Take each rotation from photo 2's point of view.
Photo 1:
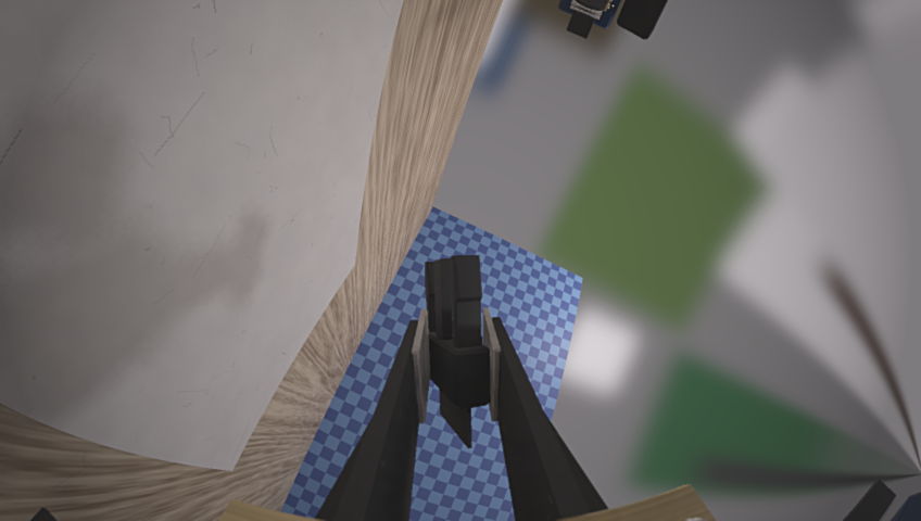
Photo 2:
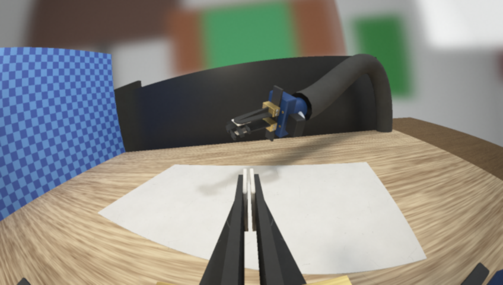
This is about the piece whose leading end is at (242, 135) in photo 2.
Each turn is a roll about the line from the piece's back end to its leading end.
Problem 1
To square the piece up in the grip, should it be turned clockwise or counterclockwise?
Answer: clockwise

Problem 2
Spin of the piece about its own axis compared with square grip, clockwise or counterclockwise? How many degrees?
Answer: counterclockwise, 18.5°
